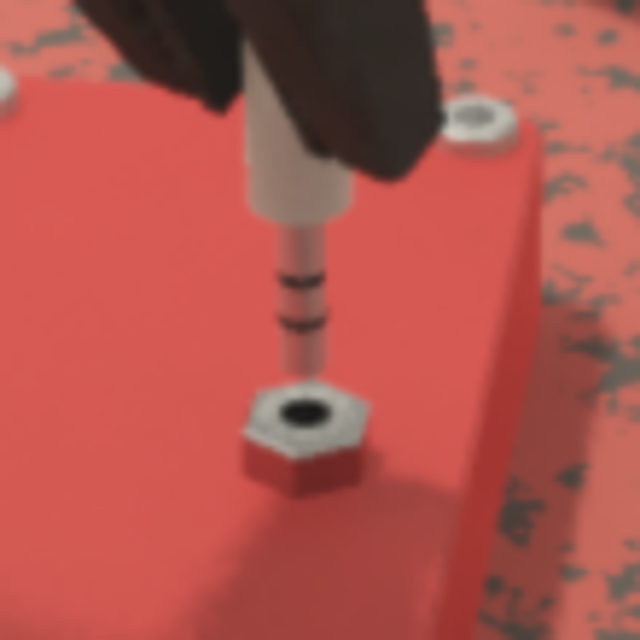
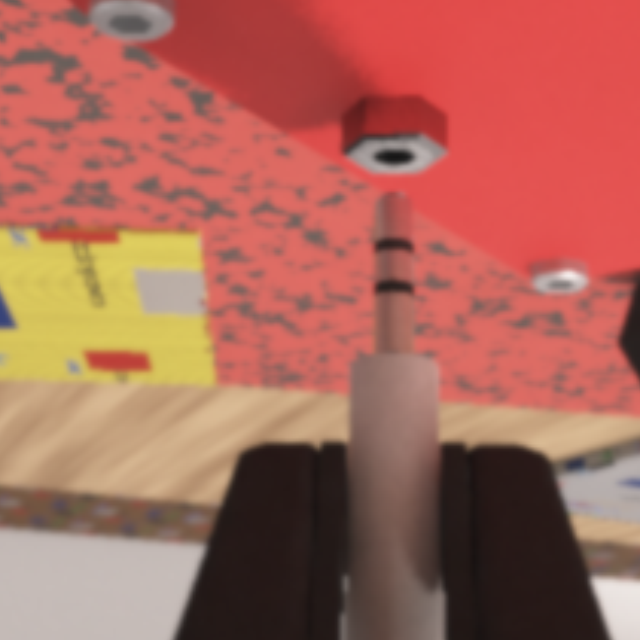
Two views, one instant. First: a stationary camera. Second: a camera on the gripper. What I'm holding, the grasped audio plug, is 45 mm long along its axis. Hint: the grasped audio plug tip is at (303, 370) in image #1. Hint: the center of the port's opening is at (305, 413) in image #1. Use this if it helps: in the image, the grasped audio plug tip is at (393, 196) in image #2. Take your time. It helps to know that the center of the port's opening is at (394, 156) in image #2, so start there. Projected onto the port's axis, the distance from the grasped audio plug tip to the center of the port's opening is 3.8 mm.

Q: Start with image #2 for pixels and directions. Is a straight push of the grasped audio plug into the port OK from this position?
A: Yes. It's lined up and straight, so slide it straight in.
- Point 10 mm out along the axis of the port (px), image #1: (303, 293)
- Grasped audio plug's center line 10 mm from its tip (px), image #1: (301, 248)
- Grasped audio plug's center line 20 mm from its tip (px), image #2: (393, 446)
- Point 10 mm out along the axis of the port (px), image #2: (394, 269)
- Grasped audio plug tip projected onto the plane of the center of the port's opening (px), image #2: (393, 155)
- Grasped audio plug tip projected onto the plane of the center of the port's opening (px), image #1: (304, 415)
